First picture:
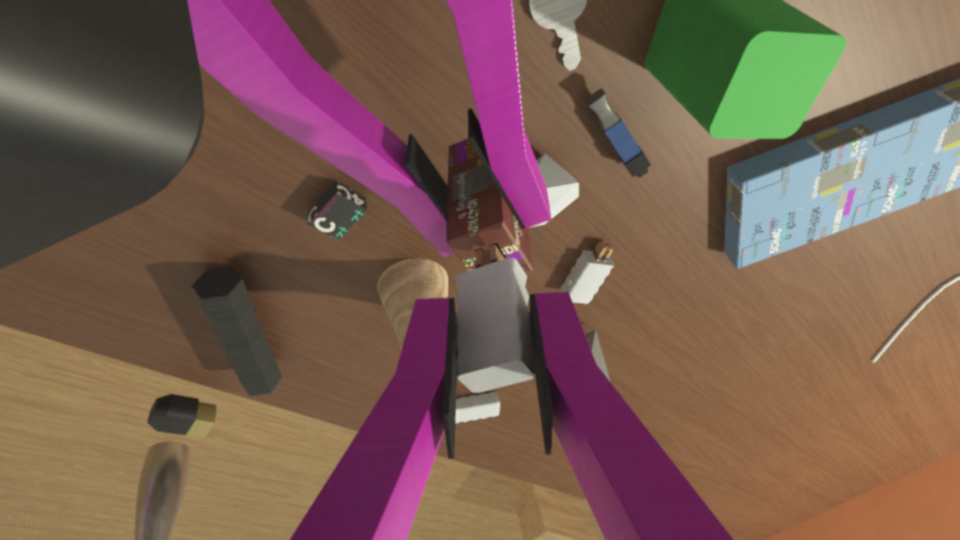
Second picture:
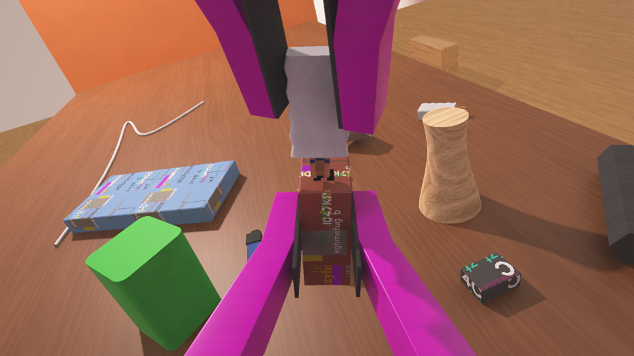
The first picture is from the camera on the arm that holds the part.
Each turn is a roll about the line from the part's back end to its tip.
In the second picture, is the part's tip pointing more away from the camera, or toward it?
Away
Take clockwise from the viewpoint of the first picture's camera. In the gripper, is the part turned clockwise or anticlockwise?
Anticlockwise
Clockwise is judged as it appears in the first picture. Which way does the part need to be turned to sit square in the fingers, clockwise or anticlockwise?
Clockwise
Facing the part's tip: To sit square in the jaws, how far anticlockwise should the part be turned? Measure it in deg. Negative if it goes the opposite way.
23
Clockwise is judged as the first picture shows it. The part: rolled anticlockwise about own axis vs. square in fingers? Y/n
Yes
